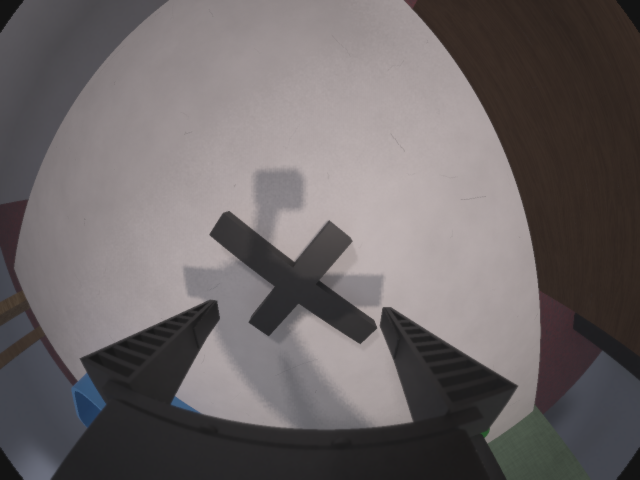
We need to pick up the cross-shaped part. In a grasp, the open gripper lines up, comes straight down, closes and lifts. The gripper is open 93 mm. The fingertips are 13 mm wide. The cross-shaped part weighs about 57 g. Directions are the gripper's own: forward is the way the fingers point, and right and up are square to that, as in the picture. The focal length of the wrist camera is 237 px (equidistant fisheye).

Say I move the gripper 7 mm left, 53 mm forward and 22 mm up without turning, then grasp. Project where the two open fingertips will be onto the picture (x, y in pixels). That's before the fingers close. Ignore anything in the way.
[233, 249] and [357, 253]

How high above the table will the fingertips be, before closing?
7 mm

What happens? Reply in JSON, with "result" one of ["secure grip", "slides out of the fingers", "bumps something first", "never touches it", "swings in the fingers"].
{"result": "bumps something first"}

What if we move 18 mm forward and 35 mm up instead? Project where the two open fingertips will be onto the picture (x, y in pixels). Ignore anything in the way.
[224, 243] and [380, 248]

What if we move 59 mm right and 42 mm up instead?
[323, 242] and [481, 246]
